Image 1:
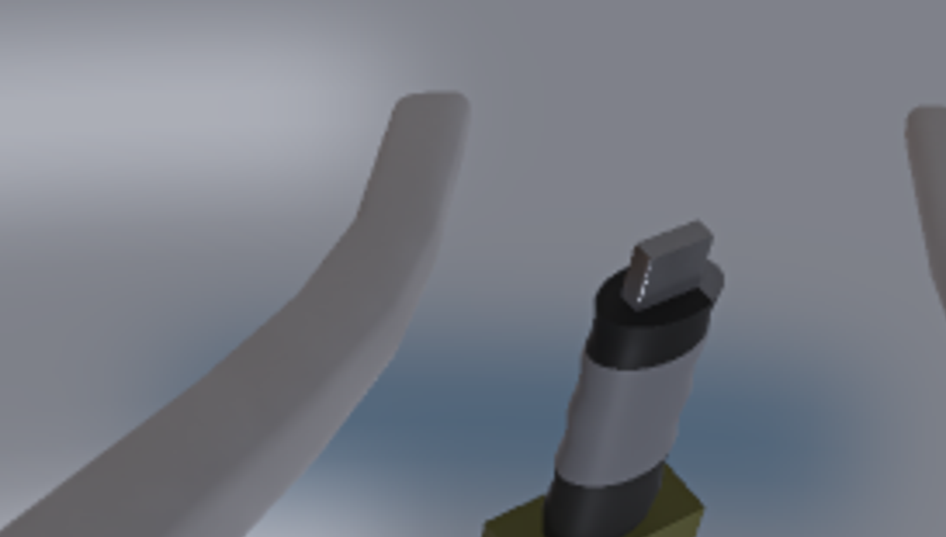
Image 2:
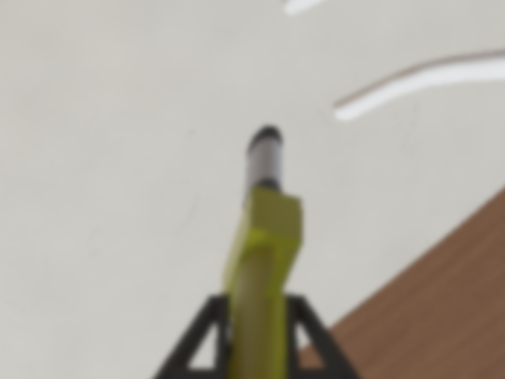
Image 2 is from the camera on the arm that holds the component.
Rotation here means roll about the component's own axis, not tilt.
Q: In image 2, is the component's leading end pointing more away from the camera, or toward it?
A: away
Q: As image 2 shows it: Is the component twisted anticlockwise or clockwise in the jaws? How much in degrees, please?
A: clockwise, 16 degrees
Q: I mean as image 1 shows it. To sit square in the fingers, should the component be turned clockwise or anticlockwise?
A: clockwise
